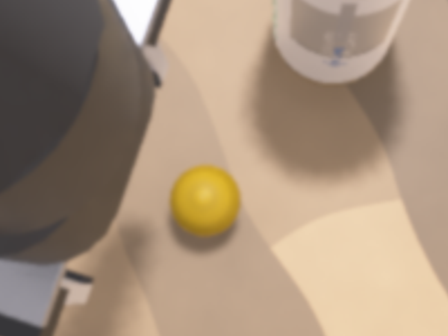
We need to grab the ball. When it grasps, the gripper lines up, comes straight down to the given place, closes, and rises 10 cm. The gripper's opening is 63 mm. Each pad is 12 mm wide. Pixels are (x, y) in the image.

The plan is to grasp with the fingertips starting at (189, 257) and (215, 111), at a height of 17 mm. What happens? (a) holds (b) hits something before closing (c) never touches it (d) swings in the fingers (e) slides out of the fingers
a
